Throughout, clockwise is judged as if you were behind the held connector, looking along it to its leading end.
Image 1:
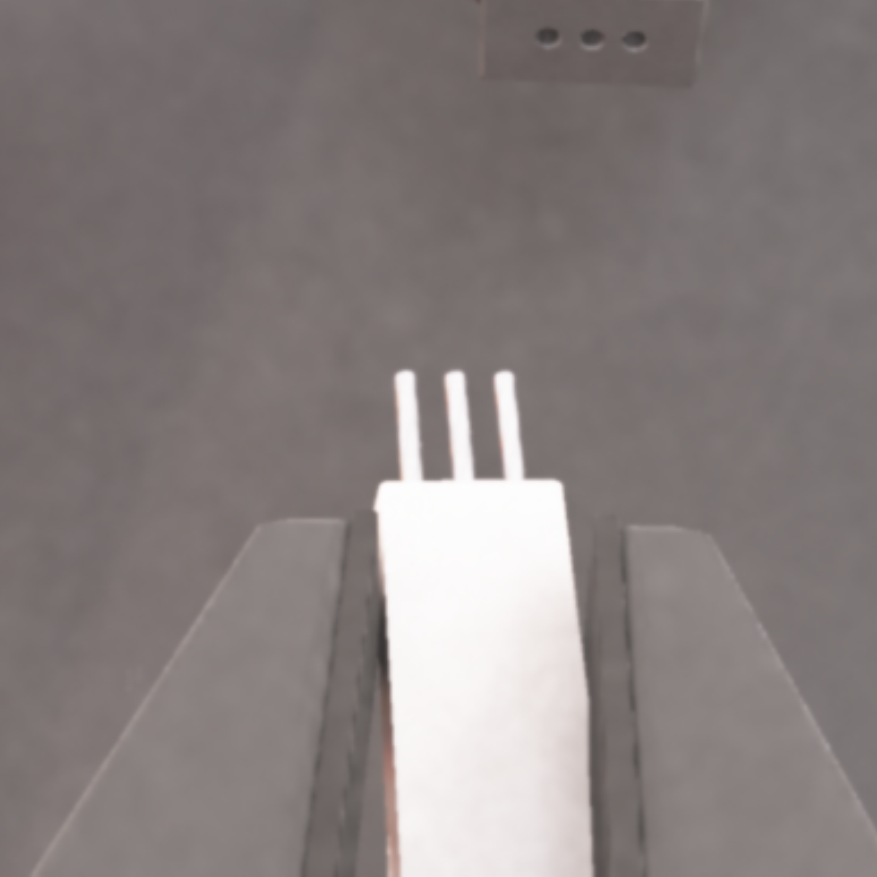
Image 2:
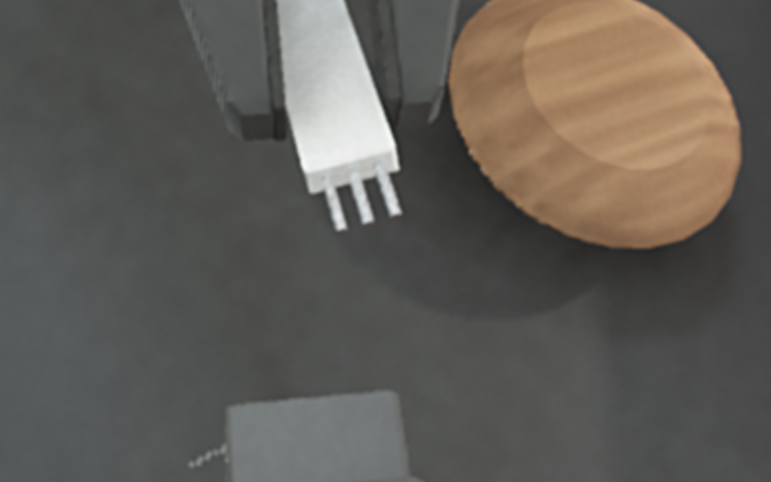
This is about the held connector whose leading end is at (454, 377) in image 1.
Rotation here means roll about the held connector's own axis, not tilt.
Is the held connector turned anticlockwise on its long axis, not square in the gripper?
no
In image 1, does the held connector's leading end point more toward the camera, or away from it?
away
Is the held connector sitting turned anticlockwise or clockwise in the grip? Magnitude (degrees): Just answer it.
clockwise, 9°
